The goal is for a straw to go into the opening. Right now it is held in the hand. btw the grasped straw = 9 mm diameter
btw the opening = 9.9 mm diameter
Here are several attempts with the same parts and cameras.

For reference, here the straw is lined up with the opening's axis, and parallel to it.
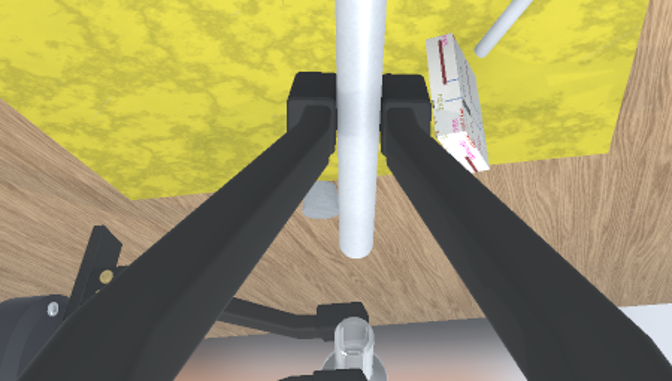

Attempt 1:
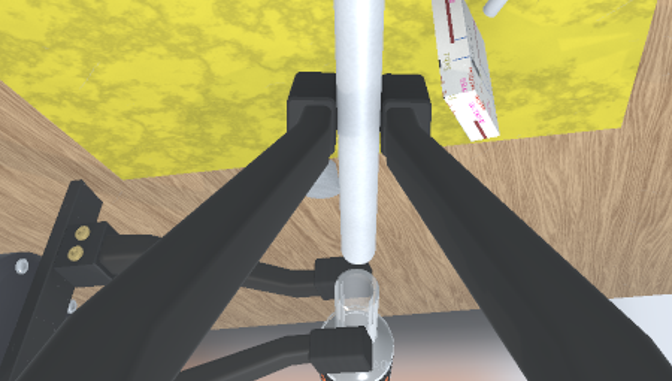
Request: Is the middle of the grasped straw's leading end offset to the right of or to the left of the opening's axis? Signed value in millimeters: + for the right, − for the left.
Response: +0.1
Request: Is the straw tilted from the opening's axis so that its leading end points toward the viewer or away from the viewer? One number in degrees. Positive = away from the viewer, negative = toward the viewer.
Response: -2
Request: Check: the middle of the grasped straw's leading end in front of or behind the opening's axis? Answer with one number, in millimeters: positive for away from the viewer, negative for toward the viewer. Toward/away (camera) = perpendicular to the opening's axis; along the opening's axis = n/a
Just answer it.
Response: -1.4
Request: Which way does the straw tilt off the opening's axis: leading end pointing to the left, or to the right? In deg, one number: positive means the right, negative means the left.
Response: +1
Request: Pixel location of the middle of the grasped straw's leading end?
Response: x=358, y=248
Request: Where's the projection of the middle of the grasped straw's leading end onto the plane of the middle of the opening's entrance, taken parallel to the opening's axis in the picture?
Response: x=357, y=293
